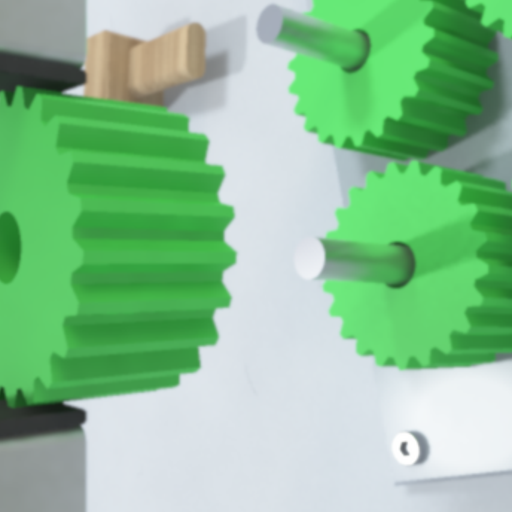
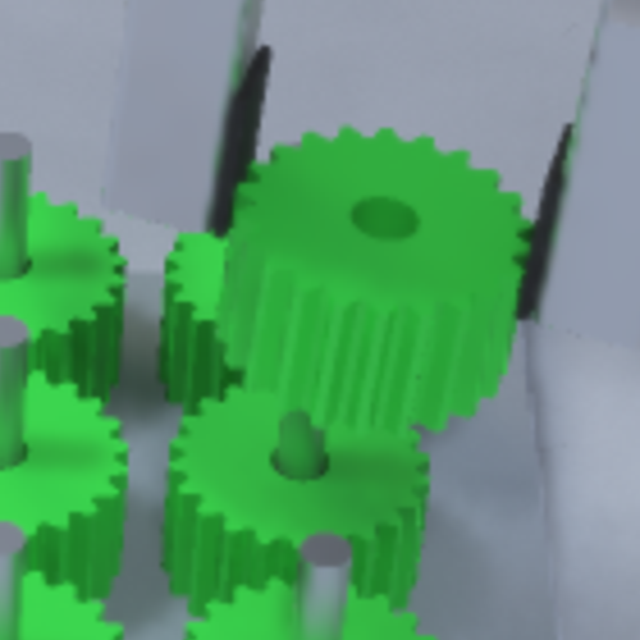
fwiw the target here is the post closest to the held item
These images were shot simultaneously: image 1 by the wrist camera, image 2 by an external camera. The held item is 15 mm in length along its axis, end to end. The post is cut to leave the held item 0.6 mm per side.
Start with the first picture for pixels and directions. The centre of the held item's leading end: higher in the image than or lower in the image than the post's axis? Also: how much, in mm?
0 mm

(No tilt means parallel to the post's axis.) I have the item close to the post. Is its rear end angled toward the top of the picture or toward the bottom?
Bottom

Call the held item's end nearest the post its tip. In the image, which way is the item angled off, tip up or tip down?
Tip up

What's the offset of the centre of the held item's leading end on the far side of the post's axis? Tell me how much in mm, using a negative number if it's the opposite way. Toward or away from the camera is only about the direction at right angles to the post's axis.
-3
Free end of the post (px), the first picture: (309, 257)
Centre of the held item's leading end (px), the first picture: (147, 249)
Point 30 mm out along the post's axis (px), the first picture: (98, 240)
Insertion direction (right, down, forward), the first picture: [0.78, 0.06, 0.63]
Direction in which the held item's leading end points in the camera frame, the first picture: [0.78, 0.00, 0.62]
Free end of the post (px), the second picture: (326, 550)
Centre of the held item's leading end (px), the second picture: (361, 340)
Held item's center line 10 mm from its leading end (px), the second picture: (376, 261)
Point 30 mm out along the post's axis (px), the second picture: (353, 320)
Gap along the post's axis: 26 mm
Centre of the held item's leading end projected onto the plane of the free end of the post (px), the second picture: (338, 535)
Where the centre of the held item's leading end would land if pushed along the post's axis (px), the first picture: (323, 262)
